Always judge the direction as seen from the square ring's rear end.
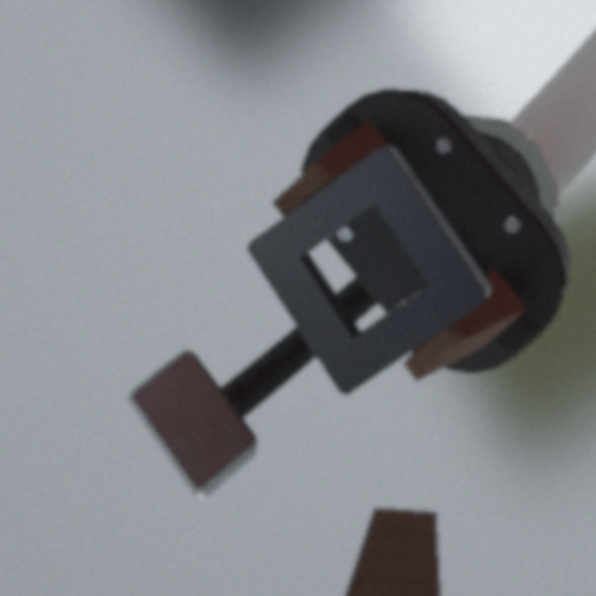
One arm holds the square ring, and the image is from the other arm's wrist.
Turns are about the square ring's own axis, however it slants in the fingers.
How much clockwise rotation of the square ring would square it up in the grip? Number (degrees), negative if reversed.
6
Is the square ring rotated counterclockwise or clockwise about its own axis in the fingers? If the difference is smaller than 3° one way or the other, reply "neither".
Counterclockwise
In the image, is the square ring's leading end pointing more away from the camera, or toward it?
Toward
